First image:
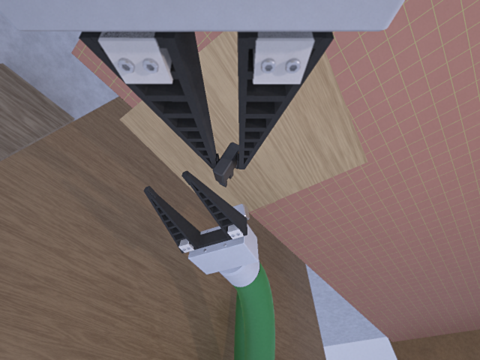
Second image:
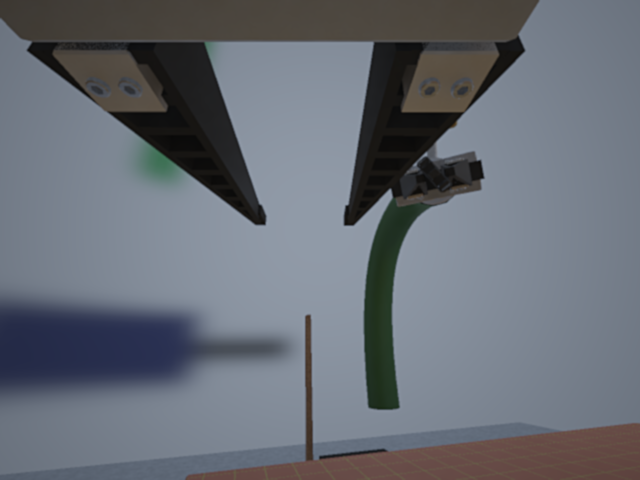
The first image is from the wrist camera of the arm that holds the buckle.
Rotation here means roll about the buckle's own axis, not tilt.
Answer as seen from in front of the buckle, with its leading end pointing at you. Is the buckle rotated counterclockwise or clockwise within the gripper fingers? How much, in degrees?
Counterclockwise, 29 degrees

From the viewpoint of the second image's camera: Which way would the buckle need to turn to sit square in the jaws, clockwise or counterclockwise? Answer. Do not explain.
Clockwise

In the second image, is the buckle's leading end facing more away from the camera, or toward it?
Toward

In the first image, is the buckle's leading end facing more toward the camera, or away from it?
Away

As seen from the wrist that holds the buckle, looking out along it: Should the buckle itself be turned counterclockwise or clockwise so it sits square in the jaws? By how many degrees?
Counterclockwise, 29 degrees
